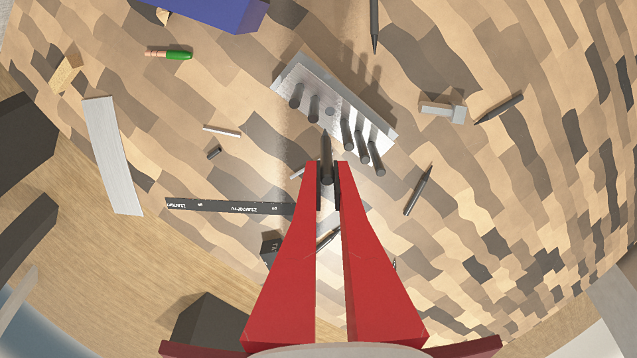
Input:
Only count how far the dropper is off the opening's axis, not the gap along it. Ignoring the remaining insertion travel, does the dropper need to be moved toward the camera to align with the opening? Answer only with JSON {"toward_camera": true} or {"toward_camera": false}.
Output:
{"toward_camera": true}

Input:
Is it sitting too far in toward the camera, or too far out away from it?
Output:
Too far out away from it

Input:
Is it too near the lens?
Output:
No

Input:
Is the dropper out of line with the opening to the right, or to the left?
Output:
left

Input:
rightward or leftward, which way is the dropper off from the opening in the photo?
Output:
leftward

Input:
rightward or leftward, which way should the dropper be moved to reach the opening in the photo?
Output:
rightward

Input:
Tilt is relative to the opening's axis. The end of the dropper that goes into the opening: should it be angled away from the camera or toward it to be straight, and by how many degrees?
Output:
Away from the camera, 4°

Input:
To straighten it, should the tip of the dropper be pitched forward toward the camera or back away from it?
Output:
The tip should be pitched back away from the camera.
